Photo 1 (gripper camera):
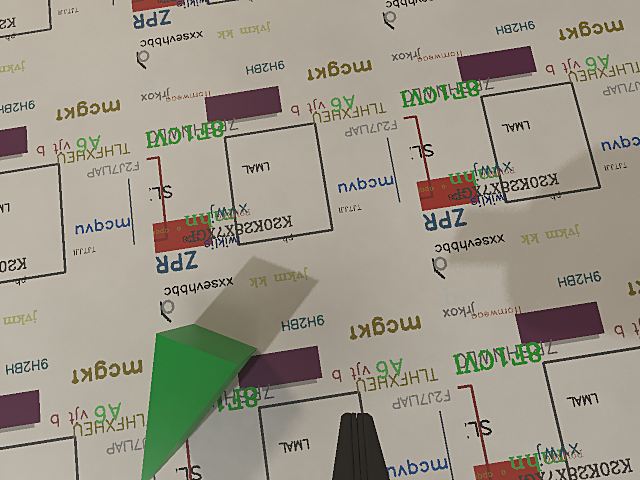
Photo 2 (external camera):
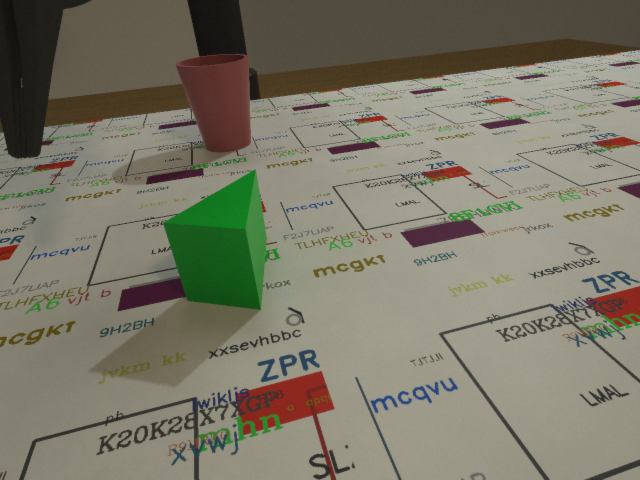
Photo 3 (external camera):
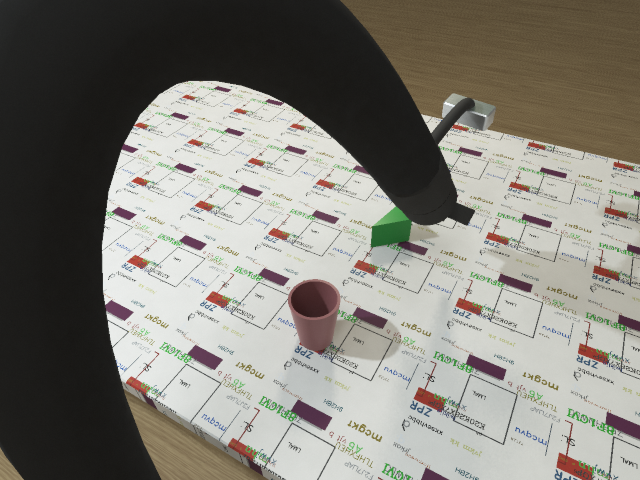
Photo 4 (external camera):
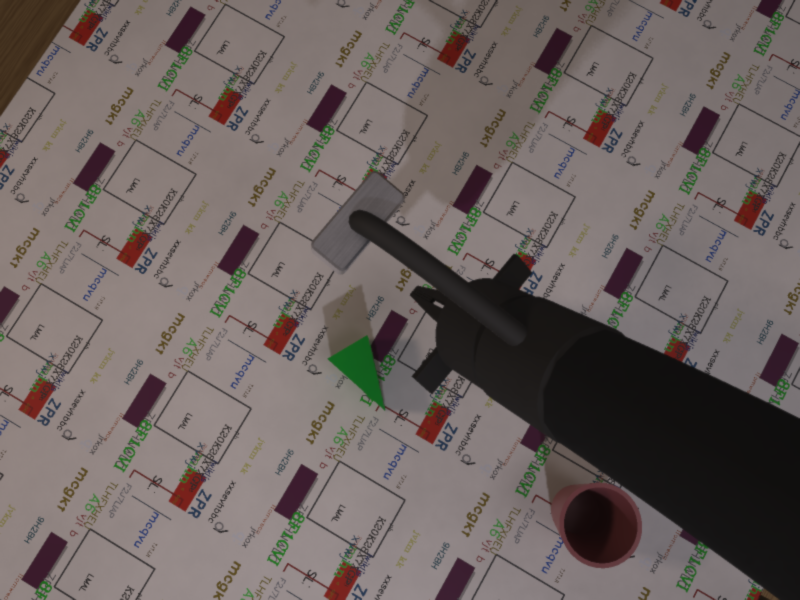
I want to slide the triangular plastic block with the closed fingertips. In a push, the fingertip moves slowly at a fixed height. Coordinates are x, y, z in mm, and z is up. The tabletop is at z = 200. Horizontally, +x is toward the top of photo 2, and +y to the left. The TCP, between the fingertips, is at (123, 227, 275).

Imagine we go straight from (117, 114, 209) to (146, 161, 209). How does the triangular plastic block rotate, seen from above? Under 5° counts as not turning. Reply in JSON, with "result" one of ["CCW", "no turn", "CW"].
{"result": "CCW"}
